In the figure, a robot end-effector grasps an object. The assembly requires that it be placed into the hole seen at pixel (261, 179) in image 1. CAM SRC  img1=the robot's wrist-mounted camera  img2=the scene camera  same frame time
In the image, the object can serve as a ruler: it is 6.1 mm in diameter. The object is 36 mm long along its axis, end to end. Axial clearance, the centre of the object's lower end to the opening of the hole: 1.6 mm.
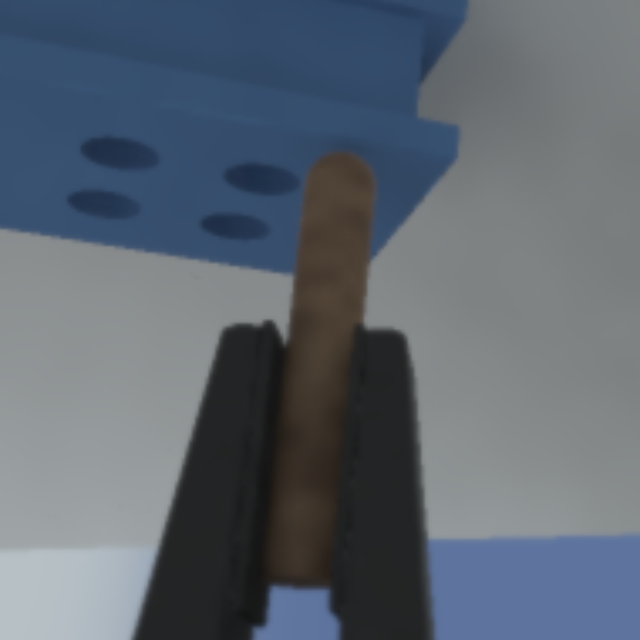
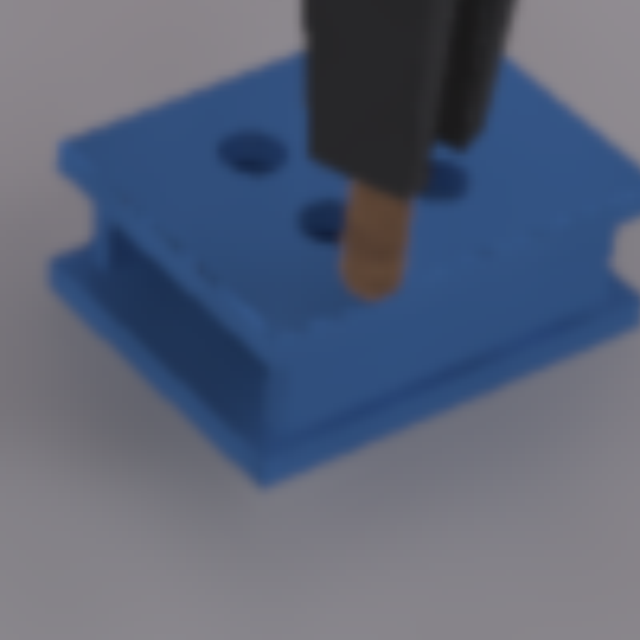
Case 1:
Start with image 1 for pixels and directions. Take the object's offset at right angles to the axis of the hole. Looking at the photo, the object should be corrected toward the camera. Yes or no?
No
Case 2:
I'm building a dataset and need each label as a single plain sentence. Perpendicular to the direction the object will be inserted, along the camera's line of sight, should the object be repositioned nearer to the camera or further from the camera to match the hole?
It should be repositioned further from the camera.
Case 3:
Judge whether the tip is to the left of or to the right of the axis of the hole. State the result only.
Right
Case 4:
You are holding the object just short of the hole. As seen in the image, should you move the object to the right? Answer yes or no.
No
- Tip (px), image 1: [343, 155]
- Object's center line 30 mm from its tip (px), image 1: [308, 504]
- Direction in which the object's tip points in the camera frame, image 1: [0.03, -0.90, 0.43]
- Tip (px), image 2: [369, 292]
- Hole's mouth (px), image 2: [332, 222]
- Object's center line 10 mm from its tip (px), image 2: [380, 208]
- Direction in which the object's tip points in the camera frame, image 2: [-0.10, 0.84, 0.54]
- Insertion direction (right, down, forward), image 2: [-0.09, 0.84, 0.53]
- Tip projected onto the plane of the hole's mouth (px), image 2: [367, 305]
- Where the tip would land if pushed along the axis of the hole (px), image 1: [345, 139]
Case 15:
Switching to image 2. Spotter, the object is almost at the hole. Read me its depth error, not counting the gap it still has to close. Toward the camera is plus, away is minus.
+12.1 mm
